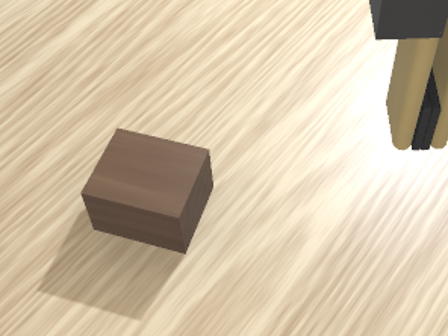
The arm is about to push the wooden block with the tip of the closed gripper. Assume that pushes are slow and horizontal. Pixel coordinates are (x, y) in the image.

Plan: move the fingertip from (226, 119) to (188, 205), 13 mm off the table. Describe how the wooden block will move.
It slides, and turns clockwise by about 45° (seen from above).
